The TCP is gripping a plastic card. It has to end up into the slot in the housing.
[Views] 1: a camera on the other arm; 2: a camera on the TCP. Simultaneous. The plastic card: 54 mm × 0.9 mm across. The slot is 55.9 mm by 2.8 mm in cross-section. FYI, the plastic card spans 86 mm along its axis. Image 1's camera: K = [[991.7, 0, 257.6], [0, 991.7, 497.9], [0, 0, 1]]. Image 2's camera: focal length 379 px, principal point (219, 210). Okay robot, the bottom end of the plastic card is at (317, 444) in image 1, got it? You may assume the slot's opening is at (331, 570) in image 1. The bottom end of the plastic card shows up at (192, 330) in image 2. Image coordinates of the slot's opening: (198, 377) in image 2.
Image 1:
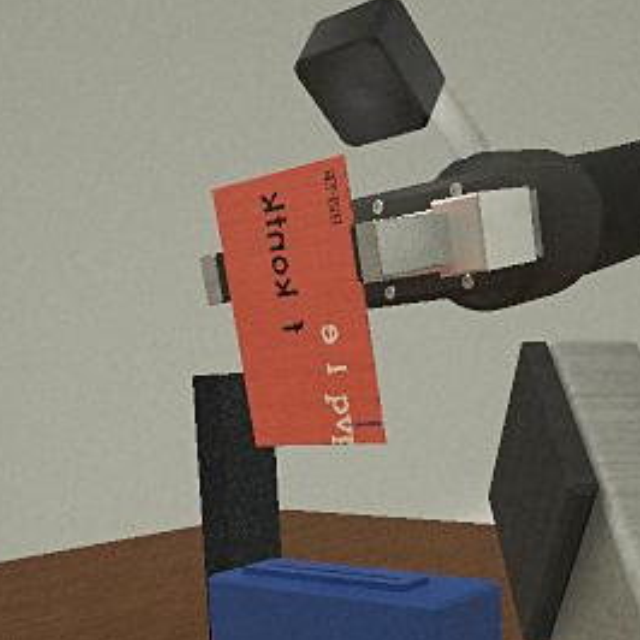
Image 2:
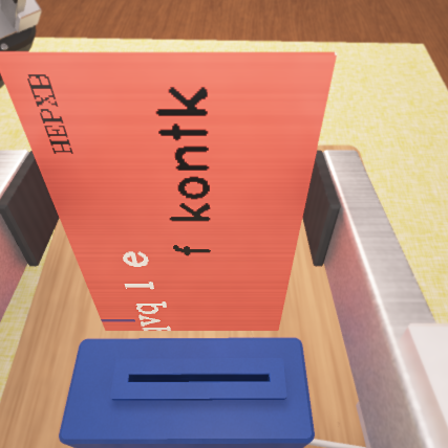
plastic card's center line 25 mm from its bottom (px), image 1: (305, 369)
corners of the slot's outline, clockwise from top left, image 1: (266, 564), (271, 563), (403, 577), (398, 579)
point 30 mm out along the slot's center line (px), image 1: (326, 481)
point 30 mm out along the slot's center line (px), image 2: (193, 353)
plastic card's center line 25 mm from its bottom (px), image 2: (187, 282)
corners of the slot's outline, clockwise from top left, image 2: (129, 374), (269, 373), (269, 381), (128, 381)
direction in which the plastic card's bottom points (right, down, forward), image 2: [0.00, 0.73, 0.69]
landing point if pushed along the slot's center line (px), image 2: (199, 368)
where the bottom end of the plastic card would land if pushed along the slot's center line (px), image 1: (324, 572)

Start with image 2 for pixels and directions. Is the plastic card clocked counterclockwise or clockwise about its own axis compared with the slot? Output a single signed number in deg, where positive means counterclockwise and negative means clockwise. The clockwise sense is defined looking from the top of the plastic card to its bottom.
0

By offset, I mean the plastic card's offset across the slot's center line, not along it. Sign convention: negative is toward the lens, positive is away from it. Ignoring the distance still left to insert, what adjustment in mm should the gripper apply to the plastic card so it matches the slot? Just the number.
-3.3

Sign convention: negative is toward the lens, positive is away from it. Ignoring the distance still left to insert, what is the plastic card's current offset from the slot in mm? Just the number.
3.3

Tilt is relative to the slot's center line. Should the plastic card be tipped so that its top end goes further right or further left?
left

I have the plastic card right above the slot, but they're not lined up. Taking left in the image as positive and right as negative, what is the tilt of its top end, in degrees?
-3°

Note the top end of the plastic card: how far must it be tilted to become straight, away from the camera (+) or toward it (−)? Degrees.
-8°

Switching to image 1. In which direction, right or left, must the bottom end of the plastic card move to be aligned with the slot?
right

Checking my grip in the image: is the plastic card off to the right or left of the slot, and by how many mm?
Left, 2.3 mm
